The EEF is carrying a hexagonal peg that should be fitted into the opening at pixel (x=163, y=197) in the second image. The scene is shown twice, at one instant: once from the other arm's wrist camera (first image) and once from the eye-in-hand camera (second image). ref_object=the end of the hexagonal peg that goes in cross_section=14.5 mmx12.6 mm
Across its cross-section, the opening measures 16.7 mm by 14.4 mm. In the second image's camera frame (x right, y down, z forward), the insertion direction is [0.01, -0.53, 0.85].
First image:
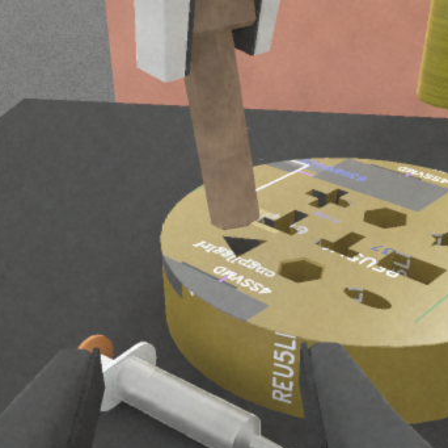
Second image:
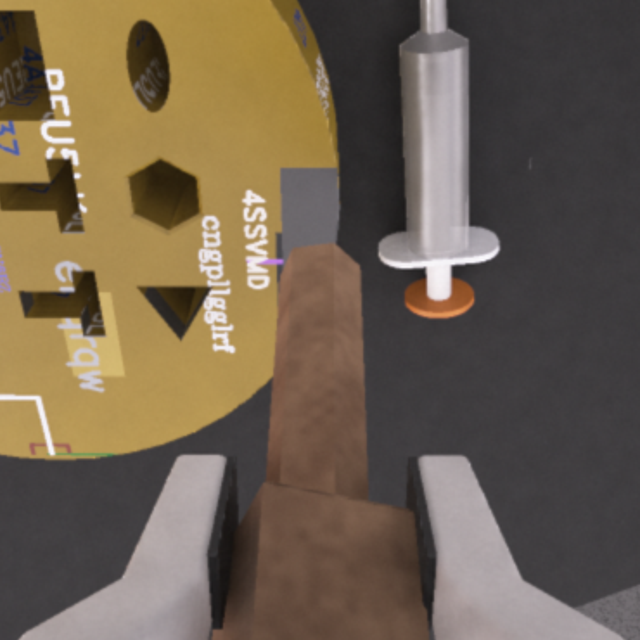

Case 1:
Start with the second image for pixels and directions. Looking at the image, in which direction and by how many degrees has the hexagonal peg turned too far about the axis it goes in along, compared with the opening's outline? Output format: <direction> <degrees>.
clockwise 20

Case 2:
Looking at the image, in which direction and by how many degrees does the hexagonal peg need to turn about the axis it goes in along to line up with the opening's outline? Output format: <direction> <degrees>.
counterclockwise 20

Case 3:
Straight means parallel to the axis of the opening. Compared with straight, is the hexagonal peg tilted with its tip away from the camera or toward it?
It's tilted with its tip toward the camera.

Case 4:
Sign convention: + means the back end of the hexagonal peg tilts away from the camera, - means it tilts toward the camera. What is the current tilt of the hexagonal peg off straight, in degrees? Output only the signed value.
+13

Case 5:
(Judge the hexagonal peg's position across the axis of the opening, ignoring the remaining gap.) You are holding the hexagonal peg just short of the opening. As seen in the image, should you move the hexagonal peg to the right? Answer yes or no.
No

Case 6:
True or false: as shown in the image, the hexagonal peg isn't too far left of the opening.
True

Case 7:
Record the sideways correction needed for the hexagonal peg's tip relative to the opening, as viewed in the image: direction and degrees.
Right, 3°

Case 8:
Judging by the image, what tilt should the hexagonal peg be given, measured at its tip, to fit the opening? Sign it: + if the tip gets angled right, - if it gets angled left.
3°
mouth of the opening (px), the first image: [301, 269]
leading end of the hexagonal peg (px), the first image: [235, 221]
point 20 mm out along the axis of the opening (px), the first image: [304, 216]
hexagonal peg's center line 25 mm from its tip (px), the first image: [220, 134]
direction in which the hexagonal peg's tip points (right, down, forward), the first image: [0.17, 0.86, 0.49]
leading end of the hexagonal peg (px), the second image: [319, 270]
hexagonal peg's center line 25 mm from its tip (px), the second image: [317, 380]
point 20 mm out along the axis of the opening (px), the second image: [144, 240]
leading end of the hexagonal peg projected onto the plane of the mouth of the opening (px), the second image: [320, 199]
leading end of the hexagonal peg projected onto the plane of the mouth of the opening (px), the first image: [235, 308]
